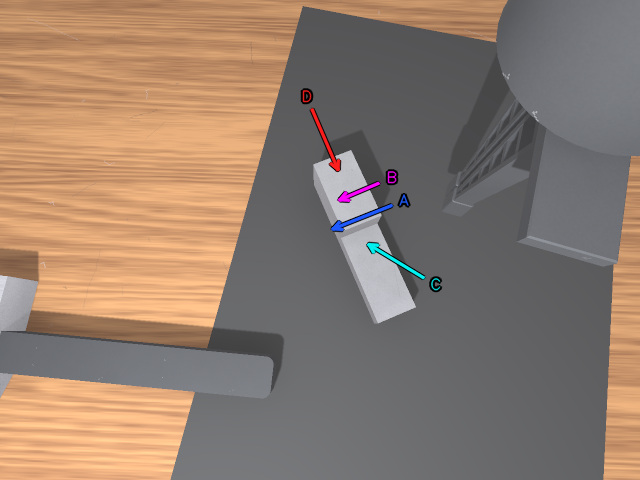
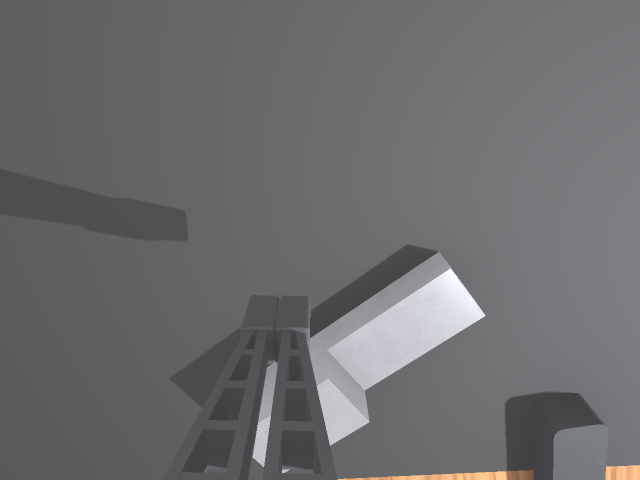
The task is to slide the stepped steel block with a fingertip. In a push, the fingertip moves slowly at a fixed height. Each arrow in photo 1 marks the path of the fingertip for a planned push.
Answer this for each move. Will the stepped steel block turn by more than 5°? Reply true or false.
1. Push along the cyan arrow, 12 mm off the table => true
